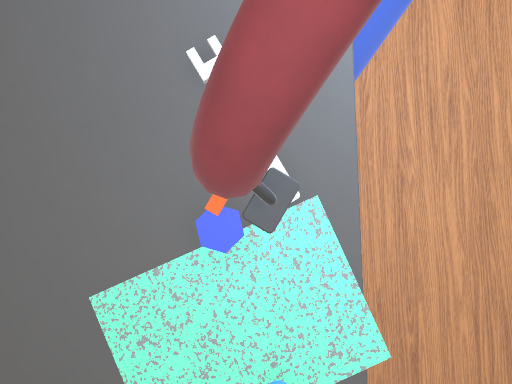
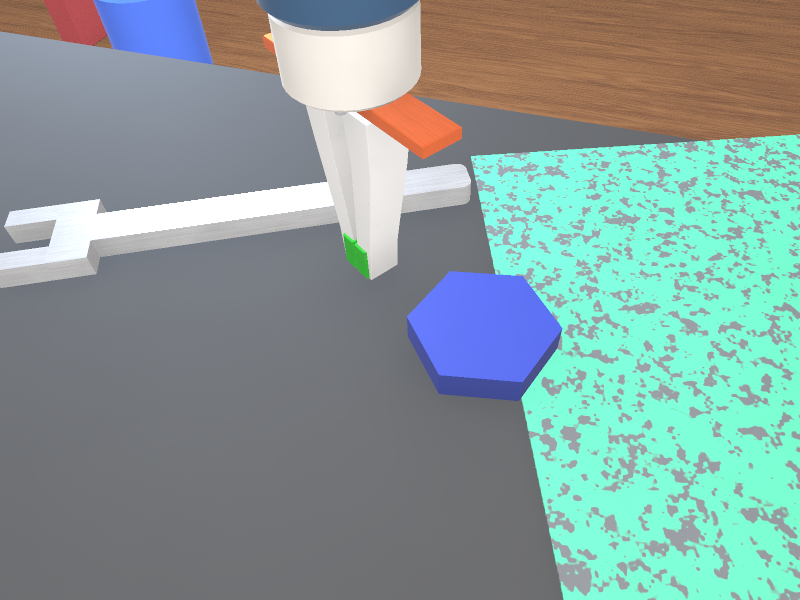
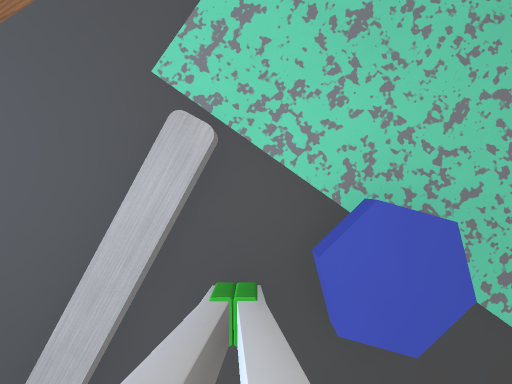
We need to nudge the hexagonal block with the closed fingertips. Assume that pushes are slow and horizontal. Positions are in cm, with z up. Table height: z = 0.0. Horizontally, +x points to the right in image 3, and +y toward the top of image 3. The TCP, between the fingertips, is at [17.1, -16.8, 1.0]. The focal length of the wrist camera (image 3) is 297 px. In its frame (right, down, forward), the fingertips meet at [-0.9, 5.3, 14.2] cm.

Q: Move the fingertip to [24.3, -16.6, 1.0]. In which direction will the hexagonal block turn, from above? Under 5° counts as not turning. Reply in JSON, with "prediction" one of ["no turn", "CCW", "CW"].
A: {"prediction": "CCW"}

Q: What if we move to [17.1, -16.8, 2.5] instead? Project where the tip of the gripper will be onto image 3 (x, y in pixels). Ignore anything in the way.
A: [234, 317]
